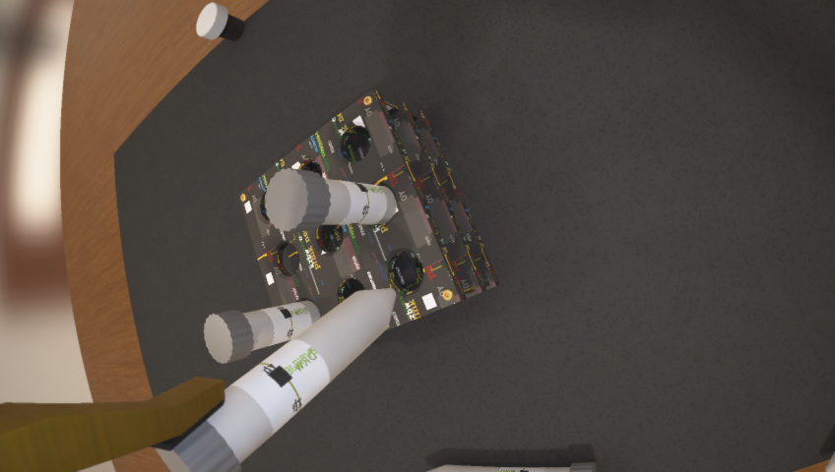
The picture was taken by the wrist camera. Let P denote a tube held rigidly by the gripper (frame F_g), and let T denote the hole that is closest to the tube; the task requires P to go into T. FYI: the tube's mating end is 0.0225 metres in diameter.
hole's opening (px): [403, 272]
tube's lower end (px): [391, 293]
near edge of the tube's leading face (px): [395, 292]
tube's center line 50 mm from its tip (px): [329, 345]
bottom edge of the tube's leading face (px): [393, 298]
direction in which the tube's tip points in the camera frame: [0.47, -0.34, 0.82]
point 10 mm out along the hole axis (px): [393, 274]
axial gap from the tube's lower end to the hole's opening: 26.6 mm
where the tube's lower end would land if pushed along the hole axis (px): [417, 286]
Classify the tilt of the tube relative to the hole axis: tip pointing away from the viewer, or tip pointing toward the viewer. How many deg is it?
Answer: toward, 5°
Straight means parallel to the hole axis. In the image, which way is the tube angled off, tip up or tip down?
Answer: Tip up
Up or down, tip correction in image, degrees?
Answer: Down 17°
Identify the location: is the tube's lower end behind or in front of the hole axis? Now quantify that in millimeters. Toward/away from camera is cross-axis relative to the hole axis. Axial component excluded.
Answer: in front, 6.8 mm
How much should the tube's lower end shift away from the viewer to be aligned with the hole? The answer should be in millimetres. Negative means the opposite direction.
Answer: 6.8
